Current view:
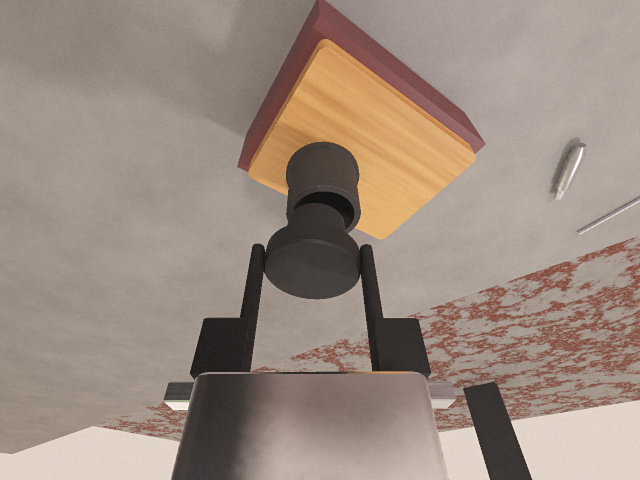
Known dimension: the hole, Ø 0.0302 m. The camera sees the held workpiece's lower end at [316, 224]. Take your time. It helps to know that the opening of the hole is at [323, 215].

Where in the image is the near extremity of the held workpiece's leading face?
[316, 203]
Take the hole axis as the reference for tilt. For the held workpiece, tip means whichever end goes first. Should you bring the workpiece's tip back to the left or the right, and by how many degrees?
The left, 5°
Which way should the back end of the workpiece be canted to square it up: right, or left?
It should be canted right.
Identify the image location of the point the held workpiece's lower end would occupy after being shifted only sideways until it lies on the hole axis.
[323, 220]
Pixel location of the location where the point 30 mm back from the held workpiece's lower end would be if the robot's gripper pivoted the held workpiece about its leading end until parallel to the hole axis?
[316, 274]
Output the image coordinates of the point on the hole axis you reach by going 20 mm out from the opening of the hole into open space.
[324, 246]
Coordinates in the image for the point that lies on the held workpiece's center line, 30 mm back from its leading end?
[311, 273]
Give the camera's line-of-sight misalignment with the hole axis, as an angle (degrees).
43°
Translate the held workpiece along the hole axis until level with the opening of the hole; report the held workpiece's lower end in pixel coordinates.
[316, 219]
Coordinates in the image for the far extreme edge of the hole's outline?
[323, 236]
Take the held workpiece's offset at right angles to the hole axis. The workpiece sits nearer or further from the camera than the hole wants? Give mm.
Further, 2.6 mm.
